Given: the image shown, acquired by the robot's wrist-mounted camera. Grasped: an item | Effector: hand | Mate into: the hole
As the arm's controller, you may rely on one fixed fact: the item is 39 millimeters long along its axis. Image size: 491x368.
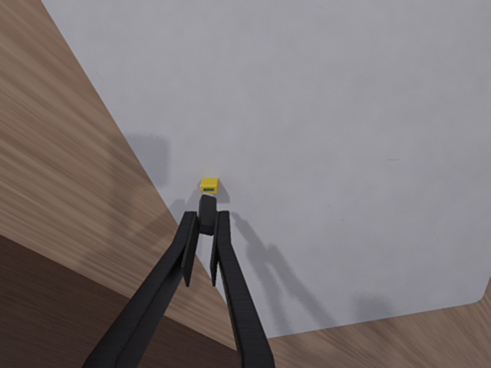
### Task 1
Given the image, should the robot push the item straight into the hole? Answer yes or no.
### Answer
No. Swing the item's tail end 6° to the left and 2° away from the viewer, pivoting on its tip. Twist it 24° anticlockwise, as seen from its tail end. Shift the item 3.4 mm away from the viewer. Then guide it straight in.
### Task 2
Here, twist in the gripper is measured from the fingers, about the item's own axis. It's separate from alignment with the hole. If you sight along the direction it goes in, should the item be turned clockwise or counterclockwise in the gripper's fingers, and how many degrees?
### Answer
Counterclockwise, 24 degrees
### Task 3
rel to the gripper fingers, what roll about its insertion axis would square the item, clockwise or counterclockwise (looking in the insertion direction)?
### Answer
counterclockwise
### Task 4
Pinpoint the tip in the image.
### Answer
(208, 194)
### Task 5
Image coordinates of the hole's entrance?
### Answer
(208, 189)
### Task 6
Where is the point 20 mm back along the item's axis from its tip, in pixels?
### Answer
(207, 211)
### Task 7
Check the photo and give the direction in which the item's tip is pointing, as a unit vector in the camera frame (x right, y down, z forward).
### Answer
[-0.12, -0.51, 0.85]
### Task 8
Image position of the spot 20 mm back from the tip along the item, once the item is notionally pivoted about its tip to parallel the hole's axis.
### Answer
(204, 211)
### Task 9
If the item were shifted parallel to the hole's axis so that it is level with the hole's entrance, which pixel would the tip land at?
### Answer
(209, 186)
